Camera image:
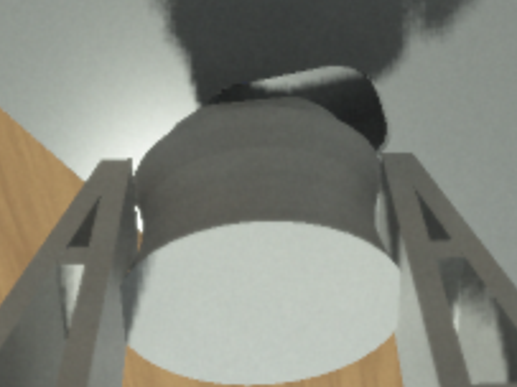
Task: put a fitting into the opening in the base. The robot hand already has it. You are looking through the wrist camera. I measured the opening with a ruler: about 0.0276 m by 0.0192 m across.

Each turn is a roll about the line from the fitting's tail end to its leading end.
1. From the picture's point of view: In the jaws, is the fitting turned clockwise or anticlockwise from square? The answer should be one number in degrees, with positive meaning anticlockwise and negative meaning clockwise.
5.3
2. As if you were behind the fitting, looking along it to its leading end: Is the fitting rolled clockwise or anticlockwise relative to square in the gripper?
Anticlockwise
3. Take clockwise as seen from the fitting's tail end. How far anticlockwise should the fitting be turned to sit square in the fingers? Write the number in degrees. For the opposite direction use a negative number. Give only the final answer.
-5.3
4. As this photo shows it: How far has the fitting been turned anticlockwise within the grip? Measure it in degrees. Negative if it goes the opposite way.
5.3
